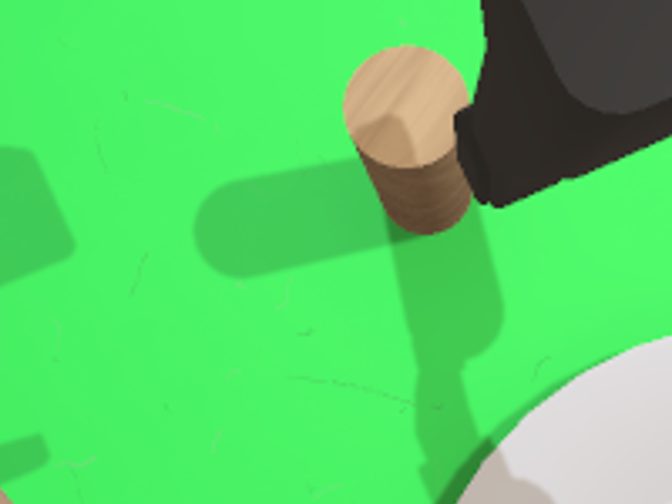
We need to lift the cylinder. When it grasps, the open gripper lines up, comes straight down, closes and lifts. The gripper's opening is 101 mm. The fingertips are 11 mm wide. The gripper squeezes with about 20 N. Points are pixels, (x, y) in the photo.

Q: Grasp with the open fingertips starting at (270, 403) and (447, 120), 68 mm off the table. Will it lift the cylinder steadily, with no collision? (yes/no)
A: no
